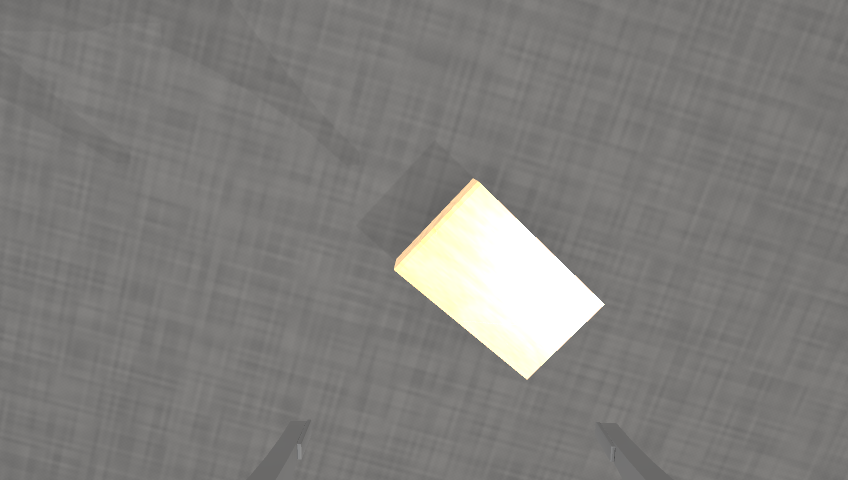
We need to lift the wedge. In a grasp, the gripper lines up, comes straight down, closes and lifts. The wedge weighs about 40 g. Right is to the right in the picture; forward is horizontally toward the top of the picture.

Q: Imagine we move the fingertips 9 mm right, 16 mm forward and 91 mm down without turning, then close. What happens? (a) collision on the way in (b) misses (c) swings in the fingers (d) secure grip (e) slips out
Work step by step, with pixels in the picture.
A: Open fingertips: [368, 294] and [553, 296]
Their height above the table: 14 mm
Way in: clear.
The fingers overlap it by 5 mm from their tips.
They meet a corner or a slope.
That's too steep for friction to hold.
Answer: e

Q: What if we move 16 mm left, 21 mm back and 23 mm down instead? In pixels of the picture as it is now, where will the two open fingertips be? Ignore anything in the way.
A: [281, 448] and [525, 450]

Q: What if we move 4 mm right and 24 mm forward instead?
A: [323, 351] and [613, 353]

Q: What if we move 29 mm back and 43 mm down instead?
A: [337, 437] and [555, 438]

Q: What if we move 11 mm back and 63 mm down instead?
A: [343, 374] and [546, 375]

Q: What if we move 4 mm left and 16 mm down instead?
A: [310, 401] and [568, 403]

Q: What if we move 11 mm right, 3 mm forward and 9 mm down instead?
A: [352, 403] and [621, 405]

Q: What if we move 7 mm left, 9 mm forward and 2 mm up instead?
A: [285, 402] and [574, 404]
